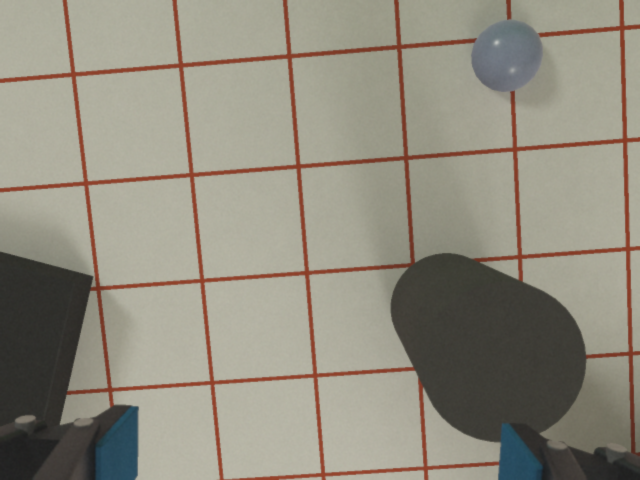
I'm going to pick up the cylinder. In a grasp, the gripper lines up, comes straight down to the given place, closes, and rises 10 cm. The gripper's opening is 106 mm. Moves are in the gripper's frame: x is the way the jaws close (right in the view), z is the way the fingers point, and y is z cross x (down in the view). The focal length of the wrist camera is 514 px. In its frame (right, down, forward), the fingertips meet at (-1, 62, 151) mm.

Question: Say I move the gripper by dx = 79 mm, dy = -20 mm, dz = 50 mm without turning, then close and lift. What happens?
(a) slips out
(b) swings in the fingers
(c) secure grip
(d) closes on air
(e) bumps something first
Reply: c
